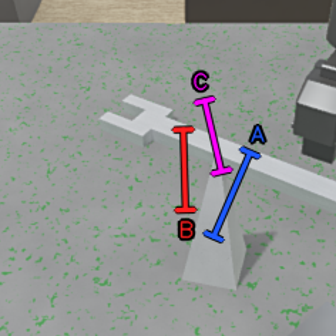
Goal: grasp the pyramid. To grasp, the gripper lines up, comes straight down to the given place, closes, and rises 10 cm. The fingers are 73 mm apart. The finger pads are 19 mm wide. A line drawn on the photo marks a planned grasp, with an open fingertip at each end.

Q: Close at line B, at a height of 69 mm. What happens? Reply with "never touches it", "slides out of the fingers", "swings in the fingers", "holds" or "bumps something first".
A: never touches it
